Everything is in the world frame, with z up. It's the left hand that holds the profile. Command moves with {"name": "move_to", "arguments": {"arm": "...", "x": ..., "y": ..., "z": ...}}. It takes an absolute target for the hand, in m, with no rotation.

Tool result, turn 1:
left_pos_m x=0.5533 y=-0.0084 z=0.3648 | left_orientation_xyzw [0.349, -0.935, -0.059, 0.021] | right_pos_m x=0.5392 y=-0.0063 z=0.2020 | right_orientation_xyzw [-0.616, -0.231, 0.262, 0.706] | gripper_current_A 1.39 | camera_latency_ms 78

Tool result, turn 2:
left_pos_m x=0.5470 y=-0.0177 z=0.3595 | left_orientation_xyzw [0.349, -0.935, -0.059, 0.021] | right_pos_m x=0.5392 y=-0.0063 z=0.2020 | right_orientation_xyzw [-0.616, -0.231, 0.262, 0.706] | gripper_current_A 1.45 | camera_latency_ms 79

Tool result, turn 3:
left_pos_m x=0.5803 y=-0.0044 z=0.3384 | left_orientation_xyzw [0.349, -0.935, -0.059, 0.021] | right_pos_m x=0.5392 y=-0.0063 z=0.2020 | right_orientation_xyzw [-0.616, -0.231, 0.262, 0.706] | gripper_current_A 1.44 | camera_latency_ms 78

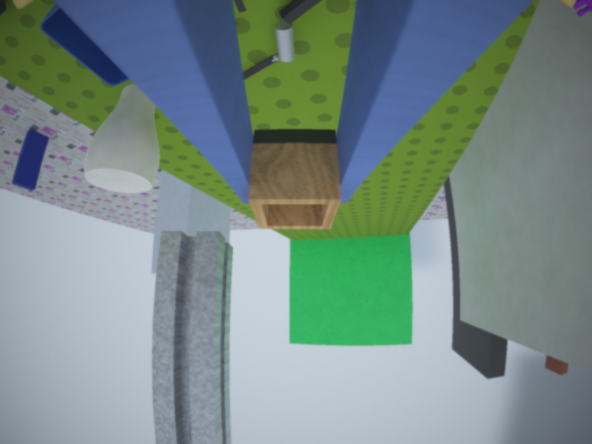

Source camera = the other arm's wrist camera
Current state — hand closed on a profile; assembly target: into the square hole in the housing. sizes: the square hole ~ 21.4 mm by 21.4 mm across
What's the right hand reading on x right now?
0.5392 m
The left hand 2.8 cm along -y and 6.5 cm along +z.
{"name": "move_to", "arguments": {"arm": "left", "x": 0.5803, "y": -0.0324, "z": 0.4034}}
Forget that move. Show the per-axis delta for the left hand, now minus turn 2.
x=0.0333 y=0.0133 z=-0.0211
